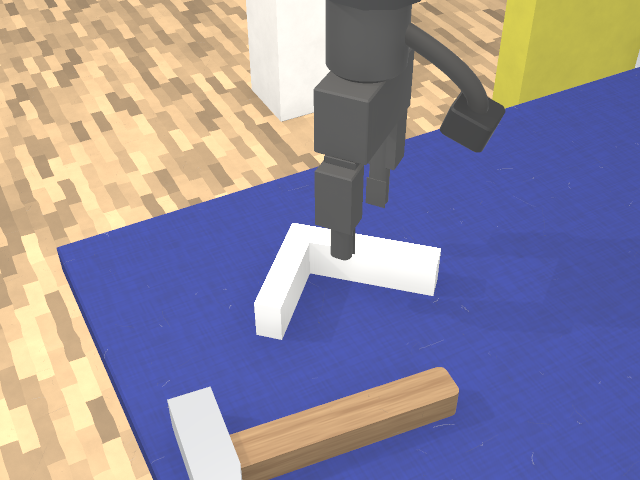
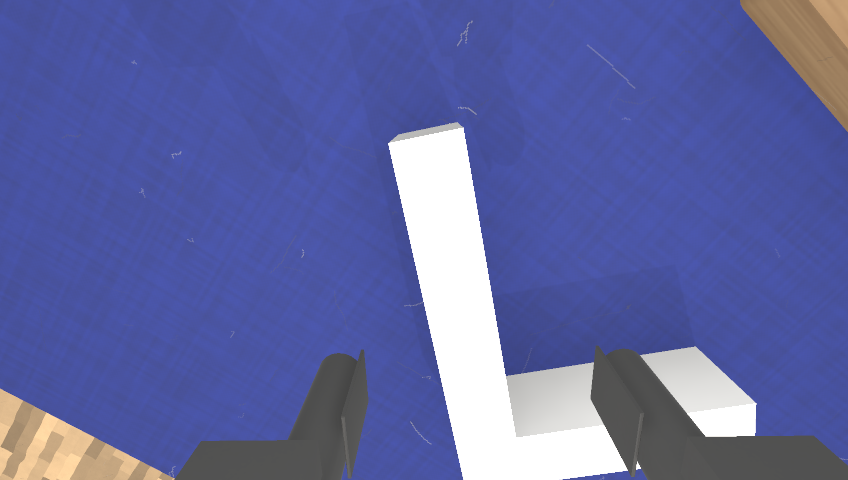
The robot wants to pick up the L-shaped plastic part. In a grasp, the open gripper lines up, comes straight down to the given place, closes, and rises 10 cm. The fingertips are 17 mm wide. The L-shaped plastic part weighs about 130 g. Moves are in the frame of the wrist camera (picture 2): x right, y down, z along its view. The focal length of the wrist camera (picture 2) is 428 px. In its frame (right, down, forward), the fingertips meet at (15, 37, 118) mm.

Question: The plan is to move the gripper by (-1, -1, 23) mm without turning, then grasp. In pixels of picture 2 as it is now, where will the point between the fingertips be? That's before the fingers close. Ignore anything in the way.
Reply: (467, 348)

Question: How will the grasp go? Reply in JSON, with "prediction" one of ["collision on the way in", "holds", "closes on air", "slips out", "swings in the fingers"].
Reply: {"prediction": "holds"}
